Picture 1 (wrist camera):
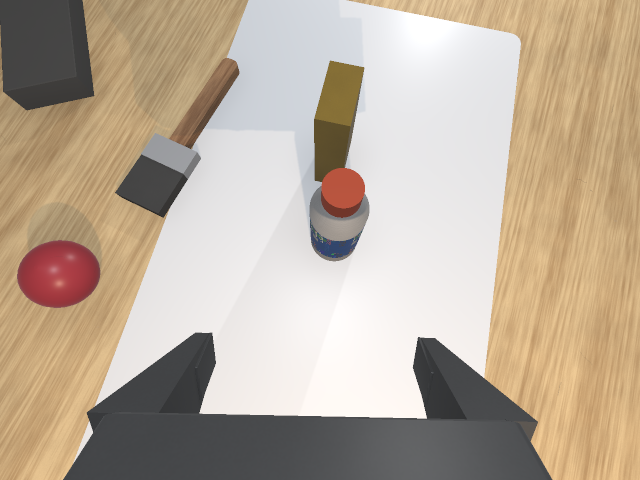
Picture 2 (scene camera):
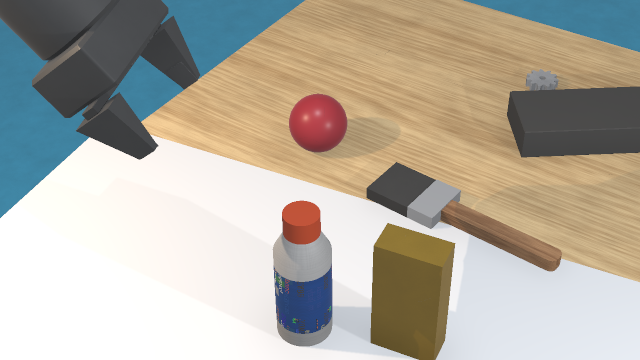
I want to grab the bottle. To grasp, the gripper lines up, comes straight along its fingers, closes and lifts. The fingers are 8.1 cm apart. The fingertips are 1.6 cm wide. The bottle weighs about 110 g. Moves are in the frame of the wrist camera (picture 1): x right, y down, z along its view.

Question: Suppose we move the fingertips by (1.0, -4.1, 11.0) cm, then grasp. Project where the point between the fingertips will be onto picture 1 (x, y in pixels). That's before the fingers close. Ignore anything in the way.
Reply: (330, 244)

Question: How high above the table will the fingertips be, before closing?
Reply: 8.4 cm

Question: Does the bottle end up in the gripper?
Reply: No

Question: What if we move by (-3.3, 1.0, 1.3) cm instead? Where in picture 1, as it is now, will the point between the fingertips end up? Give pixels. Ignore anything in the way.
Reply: (239, 363)

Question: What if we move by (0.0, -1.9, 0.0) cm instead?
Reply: (314, 303)

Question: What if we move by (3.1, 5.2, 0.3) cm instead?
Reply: (390, 474)

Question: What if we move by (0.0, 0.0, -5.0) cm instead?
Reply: (312, 407)

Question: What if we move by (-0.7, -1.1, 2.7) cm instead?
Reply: (301, 309)

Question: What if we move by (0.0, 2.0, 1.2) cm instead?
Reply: (315, 386)

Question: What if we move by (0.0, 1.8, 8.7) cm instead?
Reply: (316, 337)
